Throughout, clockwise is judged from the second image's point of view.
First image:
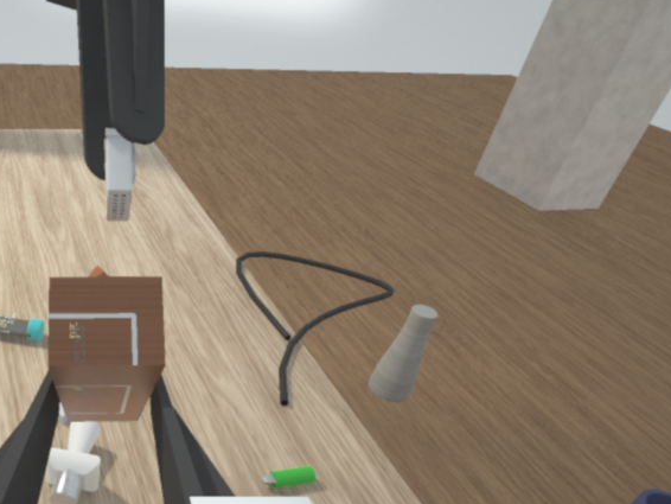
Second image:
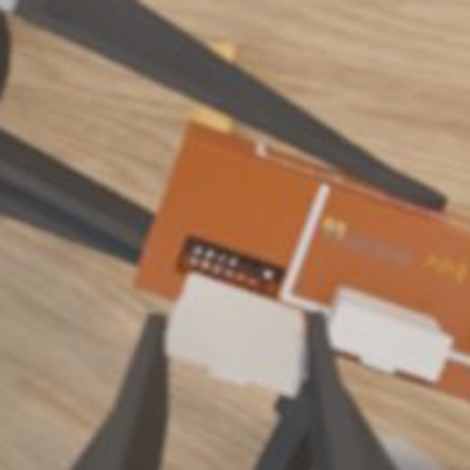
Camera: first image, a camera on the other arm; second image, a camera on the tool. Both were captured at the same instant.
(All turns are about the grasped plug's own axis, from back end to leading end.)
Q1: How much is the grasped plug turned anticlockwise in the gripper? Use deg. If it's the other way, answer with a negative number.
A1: -21
